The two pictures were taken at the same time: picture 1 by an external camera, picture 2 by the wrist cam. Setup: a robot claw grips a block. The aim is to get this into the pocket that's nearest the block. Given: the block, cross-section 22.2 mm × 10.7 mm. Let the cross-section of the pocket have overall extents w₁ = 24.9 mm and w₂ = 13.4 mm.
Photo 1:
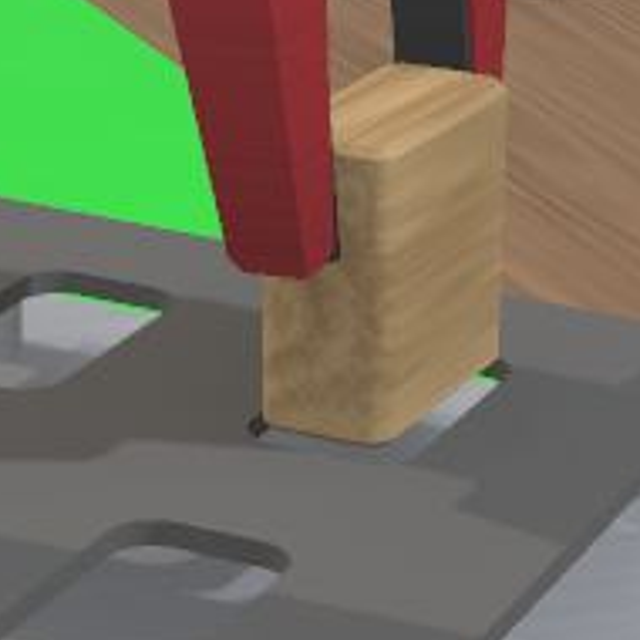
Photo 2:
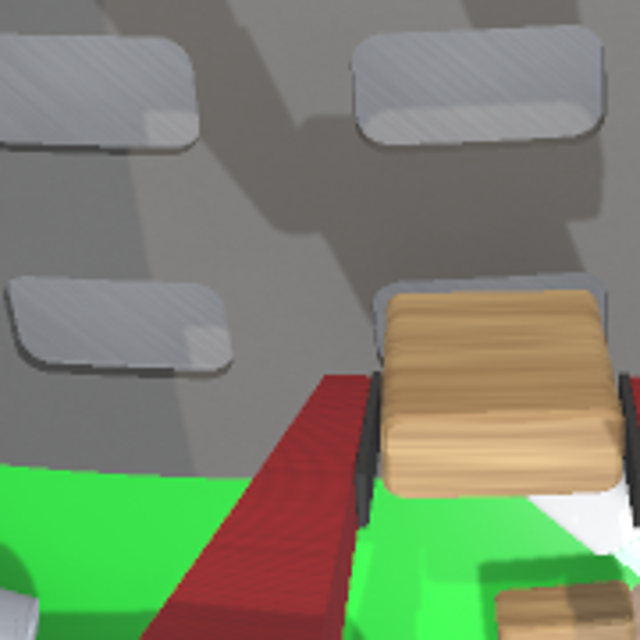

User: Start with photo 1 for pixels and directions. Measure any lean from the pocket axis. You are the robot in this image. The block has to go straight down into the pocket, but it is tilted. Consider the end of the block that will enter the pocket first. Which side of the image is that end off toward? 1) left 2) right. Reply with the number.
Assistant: 2
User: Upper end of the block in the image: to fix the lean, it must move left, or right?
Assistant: right
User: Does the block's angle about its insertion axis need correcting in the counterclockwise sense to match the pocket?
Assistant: Yes.
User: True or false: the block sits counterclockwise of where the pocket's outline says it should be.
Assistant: False.
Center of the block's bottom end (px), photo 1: [382, 393]
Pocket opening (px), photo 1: [382, 396]
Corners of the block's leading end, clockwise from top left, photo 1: [263, 427], [386, 340], [495, 360], [378, 450]
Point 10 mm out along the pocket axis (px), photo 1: [388, 273]
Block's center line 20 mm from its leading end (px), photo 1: [388, 141]
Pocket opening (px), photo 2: [491, 327]
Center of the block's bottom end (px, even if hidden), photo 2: [491, 329]
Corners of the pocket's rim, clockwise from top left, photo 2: [369, 282], [607, 269], [608, 367], [379, 379]
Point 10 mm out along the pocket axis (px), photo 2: [496, 382]
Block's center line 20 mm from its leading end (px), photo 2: [501, 441]
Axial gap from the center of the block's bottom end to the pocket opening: 0 mm
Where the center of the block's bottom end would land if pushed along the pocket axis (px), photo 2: [491, 327]
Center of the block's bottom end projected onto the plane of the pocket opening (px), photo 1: [382, 396]
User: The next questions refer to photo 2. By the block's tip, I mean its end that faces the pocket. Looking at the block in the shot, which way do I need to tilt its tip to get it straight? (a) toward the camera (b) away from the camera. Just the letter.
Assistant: a
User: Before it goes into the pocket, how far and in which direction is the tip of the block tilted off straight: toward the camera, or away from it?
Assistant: 2° away from the camera
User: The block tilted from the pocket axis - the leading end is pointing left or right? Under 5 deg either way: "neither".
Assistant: neither
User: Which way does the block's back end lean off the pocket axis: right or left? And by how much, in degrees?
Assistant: 0 deg
